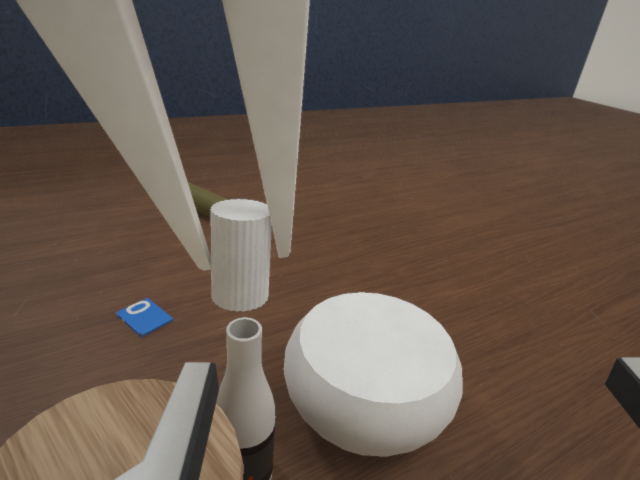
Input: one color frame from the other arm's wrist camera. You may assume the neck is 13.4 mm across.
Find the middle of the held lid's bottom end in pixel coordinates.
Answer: (240, 295)
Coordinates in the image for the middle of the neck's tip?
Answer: (244, 328)
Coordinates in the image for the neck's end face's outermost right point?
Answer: (261, 327)
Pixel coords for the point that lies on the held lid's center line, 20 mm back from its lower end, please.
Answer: (241, 243)
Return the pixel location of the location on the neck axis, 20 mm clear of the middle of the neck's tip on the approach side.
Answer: (244, 285)
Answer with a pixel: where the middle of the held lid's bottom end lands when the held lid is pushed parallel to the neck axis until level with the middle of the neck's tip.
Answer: (240, 338)
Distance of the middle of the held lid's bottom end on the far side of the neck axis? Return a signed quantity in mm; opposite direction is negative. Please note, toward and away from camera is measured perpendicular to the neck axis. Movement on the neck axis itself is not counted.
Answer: -5.3
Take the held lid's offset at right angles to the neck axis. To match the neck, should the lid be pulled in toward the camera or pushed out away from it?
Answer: Pushed out
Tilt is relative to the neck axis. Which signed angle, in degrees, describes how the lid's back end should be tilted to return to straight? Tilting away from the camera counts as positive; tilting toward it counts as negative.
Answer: -6°
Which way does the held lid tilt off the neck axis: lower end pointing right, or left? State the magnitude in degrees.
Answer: 1 degree left
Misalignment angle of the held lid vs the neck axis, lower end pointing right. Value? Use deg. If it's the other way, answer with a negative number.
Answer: -1
